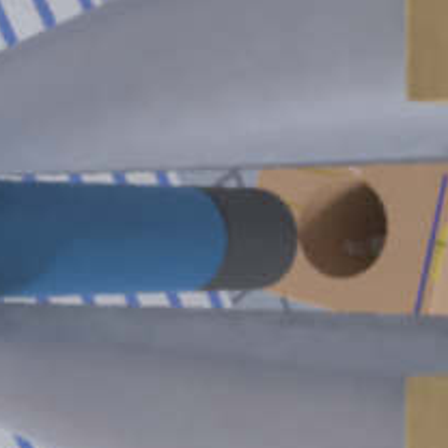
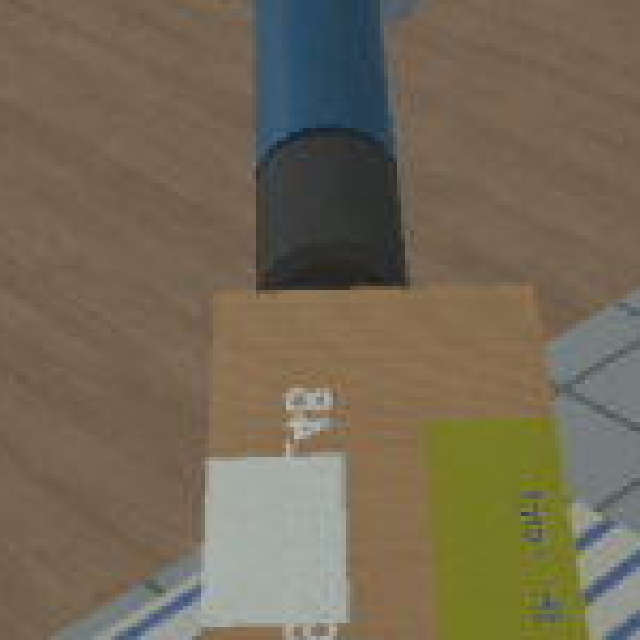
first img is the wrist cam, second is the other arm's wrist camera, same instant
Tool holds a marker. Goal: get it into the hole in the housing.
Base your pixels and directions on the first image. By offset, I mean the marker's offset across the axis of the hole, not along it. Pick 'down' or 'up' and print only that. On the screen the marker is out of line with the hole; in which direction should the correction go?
up
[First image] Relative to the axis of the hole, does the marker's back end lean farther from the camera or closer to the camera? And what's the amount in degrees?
closer, 2°
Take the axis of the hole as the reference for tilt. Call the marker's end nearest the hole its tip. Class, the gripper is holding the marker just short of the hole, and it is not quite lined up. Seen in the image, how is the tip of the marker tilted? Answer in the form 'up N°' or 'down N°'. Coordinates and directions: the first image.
up 2°
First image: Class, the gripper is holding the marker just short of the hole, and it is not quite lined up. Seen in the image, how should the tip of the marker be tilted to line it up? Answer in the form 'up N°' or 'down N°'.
down 2°
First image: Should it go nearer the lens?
Yes
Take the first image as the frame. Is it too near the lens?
No
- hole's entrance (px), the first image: (341, 227)
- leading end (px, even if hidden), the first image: (259, 239)
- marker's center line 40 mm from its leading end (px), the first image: (13, 239)
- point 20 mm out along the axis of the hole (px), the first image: (233, 221)
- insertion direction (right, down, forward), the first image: [0.76, 0.03, 0.64]
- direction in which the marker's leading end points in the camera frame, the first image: [0.74, 0.00, 0.67]
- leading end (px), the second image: (334, 309)
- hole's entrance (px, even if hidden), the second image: (366, 442)
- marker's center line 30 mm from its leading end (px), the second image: (319, 60)
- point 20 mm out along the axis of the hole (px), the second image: (358, 248)
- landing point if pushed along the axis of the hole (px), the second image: (338, 451)
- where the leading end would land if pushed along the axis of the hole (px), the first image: (333, 242)
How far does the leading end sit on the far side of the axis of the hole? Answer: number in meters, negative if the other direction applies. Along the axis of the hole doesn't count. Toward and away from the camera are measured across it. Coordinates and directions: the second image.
0.0006
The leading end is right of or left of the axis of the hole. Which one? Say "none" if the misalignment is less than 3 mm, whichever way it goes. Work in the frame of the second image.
none
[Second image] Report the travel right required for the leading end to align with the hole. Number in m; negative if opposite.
0.0019
